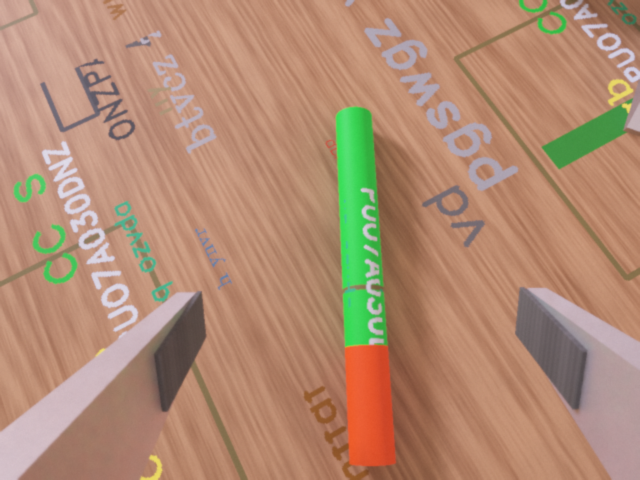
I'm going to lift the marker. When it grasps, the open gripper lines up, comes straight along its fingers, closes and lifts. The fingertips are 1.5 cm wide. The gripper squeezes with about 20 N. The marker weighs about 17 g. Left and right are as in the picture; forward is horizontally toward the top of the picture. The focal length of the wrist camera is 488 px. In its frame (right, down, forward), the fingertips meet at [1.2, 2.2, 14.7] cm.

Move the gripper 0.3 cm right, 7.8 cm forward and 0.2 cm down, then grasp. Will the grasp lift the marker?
No

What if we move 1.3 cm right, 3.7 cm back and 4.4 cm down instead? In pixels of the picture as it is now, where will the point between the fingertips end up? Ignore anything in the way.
[393, 436]

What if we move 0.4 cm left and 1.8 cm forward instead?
[343, 256]

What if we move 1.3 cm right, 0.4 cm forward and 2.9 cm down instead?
[391, 315]

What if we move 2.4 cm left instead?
[280, 312]

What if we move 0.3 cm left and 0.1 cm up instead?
[347, 311]

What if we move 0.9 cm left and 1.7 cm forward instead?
[328, 259]

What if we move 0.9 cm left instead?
[328, 312]

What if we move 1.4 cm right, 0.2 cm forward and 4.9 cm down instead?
[390, 328]
